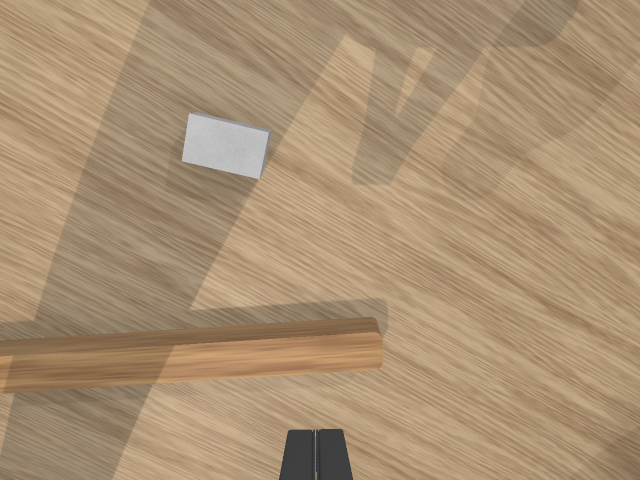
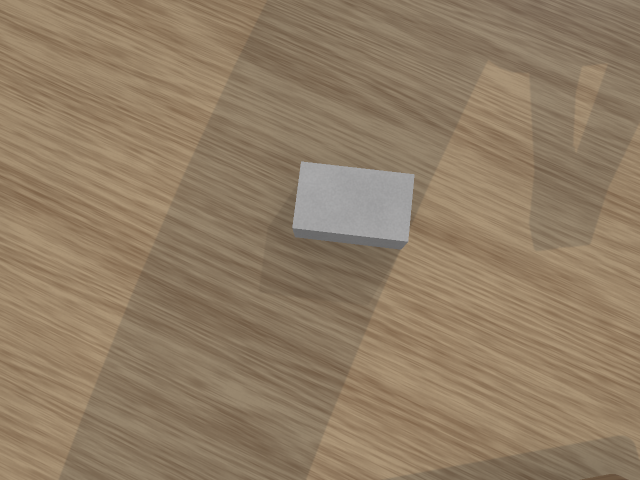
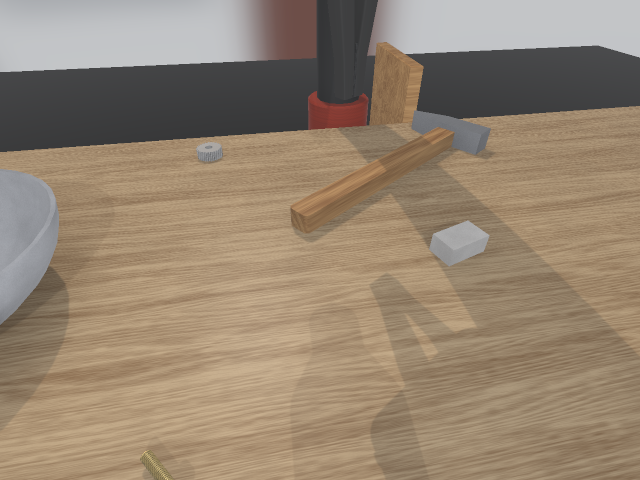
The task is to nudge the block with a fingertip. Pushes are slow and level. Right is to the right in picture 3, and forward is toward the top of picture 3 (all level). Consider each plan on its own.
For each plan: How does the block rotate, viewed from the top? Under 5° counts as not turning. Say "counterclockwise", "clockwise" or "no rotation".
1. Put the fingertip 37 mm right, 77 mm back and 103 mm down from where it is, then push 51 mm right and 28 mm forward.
counterclockwise
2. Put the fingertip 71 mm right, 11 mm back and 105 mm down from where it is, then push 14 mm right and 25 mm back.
counterclockwise
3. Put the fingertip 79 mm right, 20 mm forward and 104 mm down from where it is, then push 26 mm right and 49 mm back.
clockwise
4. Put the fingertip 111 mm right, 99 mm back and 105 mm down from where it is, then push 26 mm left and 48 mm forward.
clockwise
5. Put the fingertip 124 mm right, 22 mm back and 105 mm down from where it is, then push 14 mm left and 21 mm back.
clockwise
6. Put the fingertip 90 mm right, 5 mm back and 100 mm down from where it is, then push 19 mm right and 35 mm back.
clockwise
